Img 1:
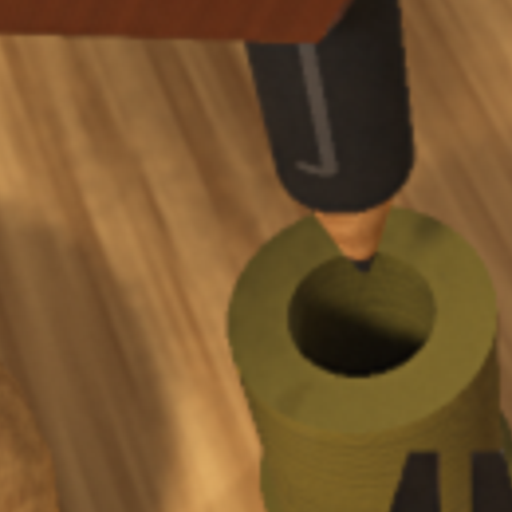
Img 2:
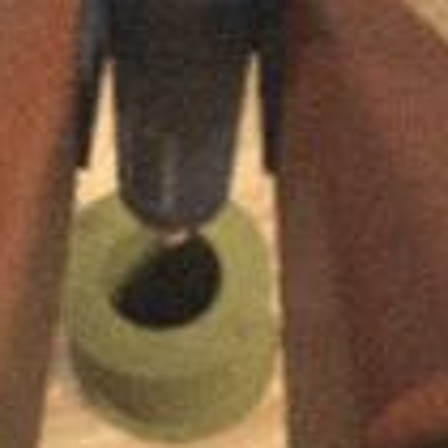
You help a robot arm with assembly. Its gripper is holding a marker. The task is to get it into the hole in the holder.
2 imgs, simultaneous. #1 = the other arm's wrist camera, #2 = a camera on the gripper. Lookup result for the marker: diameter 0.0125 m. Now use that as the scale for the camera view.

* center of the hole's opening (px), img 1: (361, 313)
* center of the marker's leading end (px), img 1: (364, 268)
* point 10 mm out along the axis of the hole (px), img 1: (352, 259)
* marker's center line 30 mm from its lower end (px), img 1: (331, 80)
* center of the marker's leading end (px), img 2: (171, 240)
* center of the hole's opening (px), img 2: (162, 275)
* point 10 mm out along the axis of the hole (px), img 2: (157, 251)
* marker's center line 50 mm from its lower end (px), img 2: (180, 46)
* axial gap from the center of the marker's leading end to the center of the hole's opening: 1.06 cm
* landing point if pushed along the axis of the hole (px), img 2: (174, 266)
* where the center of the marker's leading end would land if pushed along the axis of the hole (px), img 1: (373, 325)
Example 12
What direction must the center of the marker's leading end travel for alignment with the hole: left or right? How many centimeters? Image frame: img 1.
left, 0.11 cm
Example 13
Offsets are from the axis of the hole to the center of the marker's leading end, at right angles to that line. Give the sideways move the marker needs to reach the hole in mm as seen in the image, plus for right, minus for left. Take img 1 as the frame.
-1.1 mm
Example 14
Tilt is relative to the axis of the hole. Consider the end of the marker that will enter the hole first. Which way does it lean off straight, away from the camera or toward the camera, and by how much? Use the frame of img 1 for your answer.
Away from the camera, 3°
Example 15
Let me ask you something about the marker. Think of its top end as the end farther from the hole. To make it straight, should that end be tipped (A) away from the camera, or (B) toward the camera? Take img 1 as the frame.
A
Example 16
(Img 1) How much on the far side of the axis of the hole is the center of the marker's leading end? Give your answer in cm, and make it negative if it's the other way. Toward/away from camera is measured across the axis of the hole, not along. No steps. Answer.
-0.18
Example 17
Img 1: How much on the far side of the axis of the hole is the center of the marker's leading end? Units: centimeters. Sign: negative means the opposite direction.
-0.18
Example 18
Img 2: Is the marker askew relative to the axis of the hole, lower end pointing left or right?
left
